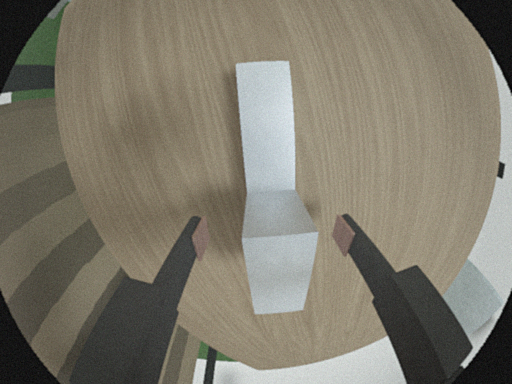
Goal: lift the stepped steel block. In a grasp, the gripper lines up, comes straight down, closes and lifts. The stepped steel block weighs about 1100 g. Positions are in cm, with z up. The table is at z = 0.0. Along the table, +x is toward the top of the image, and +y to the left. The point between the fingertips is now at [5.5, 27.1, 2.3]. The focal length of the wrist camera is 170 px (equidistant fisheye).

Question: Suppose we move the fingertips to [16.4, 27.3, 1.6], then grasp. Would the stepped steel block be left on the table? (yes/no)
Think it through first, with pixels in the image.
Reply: Open fingertips: [198, 48] and [340, 53]
Their height above the table: 1.6 cm
Way in: clear.
Between the pads: nothing. They close 7.8 cm to the side of it.
Answer: yes

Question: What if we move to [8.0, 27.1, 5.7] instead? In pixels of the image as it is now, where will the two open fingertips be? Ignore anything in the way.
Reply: [178, 223] and [373, 219]

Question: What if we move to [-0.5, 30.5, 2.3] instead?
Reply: [182, 280] and [277, 285]

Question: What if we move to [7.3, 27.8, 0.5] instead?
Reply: [202, 191] and [320, 190]
